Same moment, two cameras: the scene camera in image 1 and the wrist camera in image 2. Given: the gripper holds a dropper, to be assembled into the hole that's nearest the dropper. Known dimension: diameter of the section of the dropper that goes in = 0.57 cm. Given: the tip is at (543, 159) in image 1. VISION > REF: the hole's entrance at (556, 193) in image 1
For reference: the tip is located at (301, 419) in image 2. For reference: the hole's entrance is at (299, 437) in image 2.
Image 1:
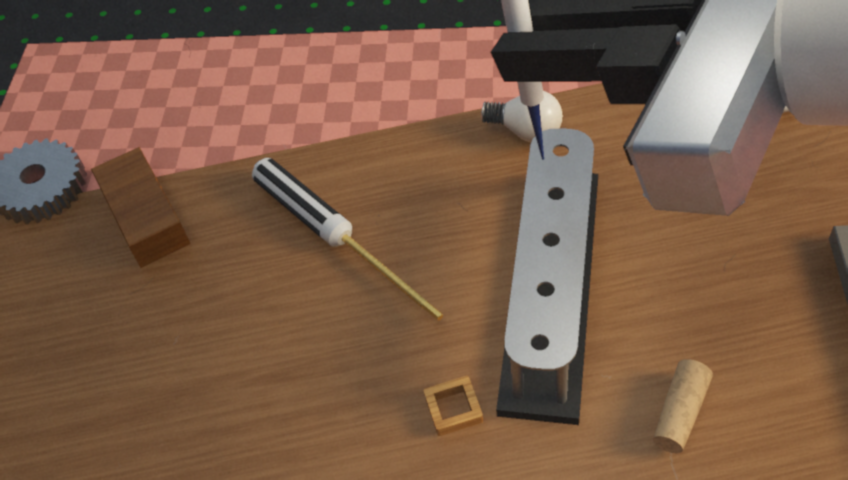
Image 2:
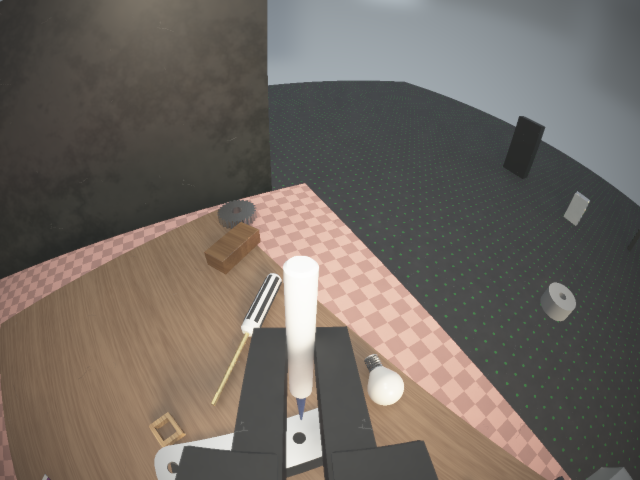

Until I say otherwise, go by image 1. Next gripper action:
Swing the dropper's upper end 7 degrees right and 4 degrees to the near side, pivoting on its tip. Shift the dropper 6 mm right and 4 mm to the near side. Then push it straight in.
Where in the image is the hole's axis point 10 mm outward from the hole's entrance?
(556, 179)
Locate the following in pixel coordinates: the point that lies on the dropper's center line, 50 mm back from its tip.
(527, 71)
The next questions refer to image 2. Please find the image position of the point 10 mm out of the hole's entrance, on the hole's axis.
(298, 434)
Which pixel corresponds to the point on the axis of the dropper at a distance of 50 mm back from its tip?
(300, 372)
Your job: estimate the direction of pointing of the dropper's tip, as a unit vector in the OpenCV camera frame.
[-0.05, 0.85, 0.53]
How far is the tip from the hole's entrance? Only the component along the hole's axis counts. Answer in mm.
19 mm
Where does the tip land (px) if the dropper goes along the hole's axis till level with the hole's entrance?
(301, 426)
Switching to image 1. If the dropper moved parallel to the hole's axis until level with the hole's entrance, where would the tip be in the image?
(542, 186)
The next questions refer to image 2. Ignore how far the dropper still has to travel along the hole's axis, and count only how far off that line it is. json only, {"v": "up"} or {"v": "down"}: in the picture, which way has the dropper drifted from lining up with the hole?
{"v": "up"}
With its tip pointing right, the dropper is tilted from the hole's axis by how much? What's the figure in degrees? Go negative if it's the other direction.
0
